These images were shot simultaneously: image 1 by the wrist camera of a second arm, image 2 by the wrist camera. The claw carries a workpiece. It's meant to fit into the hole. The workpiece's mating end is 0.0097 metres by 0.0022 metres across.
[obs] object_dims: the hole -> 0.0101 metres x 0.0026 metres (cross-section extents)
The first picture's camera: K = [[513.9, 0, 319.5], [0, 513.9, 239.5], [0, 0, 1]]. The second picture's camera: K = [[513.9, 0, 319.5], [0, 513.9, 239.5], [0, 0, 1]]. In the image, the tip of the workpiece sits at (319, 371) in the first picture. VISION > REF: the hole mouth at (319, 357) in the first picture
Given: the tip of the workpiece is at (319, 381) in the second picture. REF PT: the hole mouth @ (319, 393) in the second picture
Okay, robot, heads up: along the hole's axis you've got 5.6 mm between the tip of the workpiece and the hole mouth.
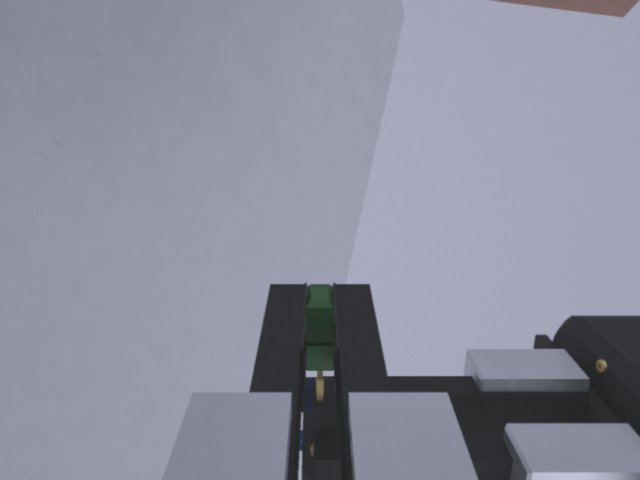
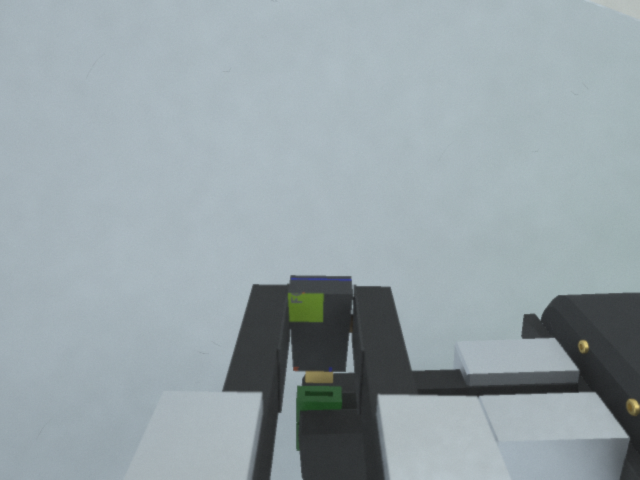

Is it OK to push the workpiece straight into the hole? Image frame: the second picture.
Yes. It's lined up and straight, so push it straight in.
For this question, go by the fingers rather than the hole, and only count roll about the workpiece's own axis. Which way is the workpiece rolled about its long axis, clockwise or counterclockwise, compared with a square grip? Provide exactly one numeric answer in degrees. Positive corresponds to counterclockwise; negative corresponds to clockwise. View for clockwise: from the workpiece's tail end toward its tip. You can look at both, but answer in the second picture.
0
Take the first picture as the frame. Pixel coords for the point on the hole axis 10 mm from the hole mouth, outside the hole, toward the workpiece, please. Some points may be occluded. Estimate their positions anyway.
(319, 382)
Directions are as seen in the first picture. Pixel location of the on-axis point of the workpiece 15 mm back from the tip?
(319, 408)
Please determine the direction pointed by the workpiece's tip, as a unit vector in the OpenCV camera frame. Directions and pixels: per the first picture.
[0.00, -0.95, -0.32]
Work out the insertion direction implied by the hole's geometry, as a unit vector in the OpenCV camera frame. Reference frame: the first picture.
[0.00, -0.95, -0.32]
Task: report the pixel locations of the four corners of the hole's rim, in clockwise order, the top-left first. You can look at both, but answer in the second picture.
(305, 391), (333, 391), (333, 396), (304, 395)
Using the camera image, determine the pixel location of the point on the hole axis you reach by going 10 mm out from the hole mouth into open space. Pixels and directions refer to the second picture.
(319, 370)
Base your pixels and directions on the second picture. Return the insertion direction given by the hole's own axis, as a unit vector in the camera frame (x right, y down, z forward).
[-0.01, 0.93, 0.38]
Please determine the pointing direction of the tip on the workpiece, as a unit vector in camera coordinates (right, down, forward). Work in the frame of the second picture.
[-0.01, 0.93, 0.38]
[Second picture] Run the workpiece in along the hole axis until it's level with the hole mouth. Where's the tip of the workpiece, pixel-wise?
(319, 393)
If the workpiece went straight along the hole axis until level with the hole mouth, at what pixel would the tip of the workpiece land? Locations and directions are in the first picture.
(319, 357)
